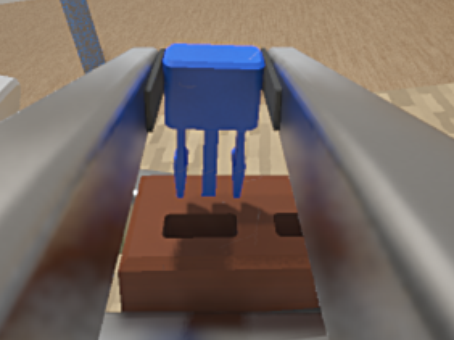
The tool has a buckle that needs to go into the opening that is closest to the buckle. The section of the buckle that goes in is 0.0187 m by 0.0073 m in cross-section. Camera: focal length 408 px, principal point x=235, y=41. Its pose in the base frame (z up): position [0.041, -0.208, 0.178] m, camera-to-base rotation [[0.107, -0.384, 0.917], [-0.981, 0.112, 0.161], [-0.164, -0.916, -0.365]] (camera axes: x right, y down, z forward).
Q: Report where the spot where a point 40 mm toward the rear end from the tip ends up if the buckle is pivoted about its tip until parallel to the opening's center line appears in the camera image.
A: x=210, y=52

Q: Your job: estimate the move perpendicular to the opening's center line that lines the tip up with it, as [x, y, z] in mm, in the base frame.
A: [-6.1, 1.1, 0.4]

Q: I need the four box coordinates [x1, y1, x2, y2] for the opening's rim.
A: [161, 213, 238, 238]

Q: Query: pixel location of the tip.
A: x=208, y=187

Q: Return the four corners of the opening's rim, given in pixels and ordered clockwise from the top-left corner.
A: x=164, y=213, x=236, y=213, x=238, y=237, x=161, y=238

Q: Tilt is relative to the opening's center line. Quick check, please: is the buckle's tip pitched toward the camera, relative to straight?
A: No

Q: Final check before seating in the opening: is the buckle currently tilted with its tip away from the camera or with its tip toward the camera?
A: It is tilted with its tip 5° away from the camera.

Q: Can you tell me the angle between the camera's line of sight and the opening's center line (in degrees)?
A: 44°

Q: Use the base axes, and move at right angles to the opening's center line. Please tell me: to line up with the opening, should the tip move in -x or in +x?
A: -x

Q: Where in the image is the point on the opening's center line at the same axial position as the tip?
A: x=200, y=203

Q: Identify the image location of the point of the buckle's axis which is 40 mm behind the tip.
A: x=214, y=59

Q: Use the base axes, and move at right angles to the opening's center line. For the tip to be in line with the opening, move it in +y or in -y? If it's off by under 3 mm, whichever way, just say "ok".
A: ok

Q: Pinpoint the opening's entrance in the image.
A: x=200, y=225

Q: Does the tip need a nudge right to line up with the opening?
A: No

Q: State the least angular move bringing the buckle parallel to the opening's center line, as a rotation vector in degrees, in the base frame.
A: [-2, 4, 1]

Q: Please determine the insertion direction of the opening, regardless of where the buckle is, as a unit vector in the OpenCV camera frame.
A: [-0.04, 0.93, 0.37]

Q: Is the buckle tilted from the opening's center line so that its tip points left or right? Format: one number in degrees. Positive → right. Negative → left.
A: -1

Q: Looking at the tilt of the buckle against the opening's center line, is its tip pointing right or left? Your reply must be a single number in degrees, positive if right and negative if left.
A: -1

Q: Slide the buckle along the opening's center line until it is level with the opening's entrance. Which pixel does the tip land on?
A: x=208, y=208

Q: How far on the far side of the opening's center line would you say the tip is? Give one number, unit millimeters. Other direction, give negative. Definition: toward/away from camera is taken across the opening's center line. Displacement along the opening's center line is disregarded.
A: 6

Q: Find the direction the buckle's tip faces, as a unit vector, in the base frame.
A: [0.05, 0.23, -0.97]
